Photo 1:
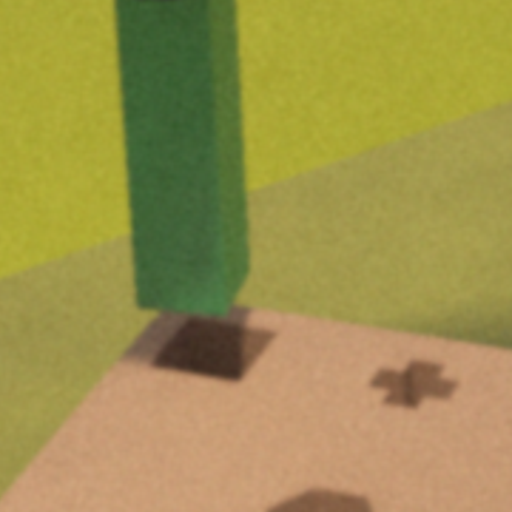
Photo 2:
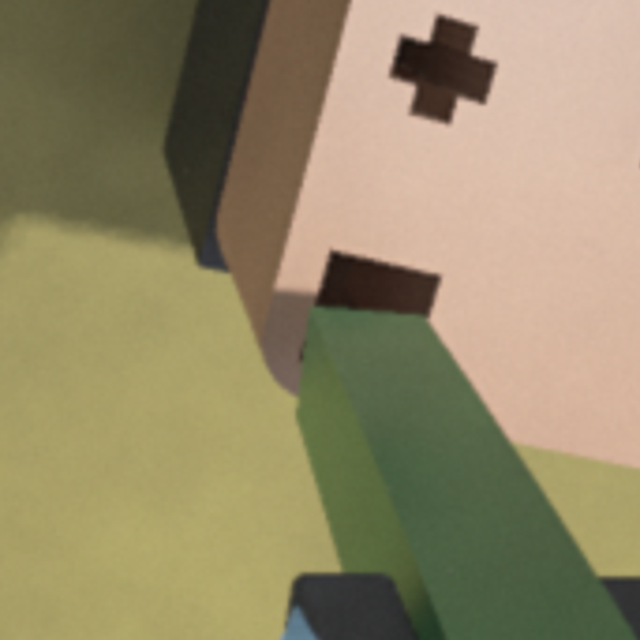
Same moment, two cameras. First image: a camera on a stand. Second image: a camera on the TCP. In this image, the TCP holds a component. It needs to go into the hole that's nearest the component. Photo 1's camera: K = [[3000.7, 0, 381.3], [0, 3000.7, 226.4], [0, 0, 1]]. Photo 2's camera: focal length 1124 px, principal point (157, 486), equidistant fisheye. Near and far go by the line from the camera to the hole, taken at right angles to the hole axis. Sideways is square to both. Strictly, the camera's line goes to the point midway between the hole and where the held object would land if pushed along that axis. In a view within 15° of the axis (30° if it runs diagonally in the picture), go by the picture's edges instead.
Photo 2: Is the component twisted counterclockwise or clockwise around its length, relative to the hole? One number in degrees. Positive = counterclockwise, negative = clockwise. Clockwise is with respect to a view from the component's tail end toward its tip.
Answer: +9

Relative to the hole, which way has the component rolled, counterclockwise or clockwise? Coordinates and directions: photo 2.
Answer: counterclockwise

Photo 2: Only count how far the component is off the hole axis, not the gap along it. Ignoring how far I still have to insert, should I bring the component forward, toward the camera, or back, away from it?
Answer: I should bring it forward.

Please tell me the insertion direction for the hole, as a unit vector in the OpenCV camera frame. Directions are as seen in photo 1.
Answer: [0.04, 0.87, 0.50]

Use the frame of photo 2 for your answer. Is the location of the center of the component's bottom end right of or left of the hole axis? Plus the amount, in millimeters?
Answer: left, 4.4 mm

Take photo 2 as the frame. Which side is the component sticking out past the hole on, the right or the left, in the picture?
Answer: left

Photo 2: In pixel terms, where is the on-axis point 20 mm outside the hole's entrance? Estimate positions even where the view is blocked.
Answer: (409, 377)

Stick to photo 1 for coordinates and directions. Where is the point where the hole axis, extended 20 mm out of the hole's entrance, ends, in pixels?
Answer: (204, 239)

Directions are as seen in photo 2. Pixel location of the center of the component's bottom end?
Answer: (359, 365)

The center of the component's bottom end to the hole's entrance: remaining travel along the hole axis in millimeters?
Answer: 8.4 mm

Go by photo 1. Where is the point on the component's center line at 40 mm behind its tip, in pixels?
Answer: (179, 60)

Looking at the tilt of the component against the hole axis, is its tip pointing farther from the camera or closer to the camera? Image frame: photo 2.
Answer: farther

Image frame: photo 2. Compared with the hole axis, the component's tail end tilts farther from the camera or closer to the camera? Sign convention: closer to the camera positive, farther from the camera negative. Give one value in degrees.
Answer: +2

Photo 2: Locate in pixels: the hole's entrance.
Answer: (370, 318)

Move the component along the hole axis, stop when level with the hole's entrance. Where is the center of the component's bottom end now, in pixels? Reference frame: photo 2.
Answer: (345, 340)

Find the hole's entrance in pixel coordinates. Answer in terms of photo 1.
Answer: (213, 349)

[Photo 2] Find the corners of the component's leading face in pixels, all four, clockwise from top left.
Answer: (312, 309), (420, 318), (403, 418), (299, 411)

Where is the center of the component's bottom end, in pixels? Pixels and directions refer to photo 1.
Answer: (194, 292)

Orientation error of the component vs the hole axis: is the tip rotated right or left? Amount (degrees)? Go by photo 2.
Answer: right, 2°

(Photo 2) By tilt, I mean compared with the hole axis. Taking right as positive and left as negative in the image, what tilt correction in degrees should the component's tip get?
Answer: -2°

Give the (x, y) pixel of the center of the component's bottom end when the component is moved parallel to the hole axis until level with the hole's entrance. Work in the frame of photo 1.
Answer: (198, 337)

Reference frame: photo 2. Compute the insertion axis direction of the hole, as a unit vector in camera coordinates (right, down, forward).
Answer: [-0.06, -0.48, 0.88]

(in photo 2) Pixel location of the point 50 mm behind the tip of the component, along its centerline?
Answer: (459, 582)

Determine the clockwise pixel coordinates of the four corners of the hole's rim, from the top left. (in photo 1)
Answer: (188, 316), (279, 331), (239, 383), (147, 366)

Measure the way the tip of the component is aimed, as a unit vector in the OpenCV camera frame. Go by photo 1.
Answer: [0.03, 0.89, 0.46]

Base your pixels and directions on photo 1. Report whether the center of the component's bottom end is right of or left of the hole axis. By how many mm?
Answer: left, 2.3 mm

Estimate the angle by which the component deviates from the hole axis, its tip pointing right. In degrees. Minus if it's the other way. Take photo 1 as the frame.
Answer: -1

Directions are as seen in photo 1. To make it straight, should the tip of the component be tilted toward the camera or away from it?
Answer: The tip should be tilted 2° away from the camera.

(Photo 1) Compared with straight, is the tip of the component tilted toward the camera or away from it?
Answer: The tip is tilted 2° toward the camera.
